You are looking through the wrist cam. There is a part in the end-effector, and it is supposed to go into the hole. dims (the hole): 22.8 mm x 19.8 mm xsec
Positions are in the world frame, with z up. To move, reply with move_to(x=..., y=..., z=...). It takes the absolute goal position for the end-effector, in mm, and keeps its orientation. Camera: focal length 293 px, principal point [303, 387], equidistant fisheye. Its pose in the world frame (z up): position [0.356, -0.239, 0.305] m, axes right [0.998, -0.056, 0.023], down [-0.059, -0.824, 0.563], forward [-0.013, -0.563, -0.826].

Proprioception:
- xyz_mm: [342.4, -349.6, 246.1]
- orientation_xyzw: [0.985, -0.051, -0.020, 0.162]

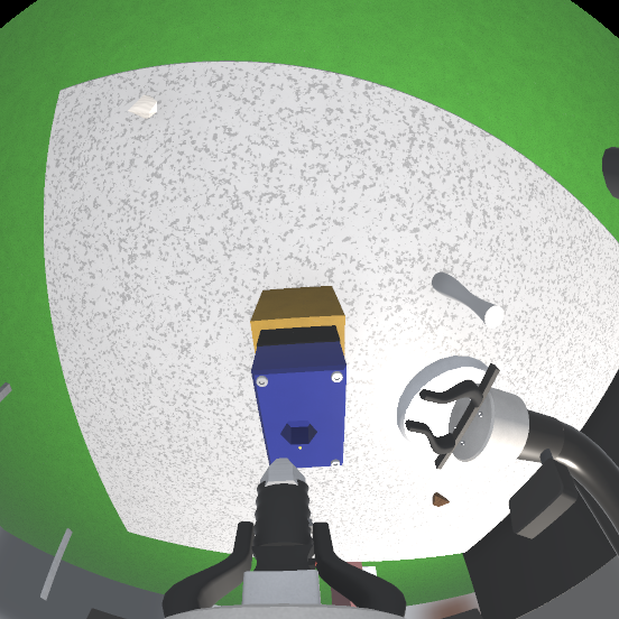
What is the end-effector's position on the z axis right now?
246.1 mm
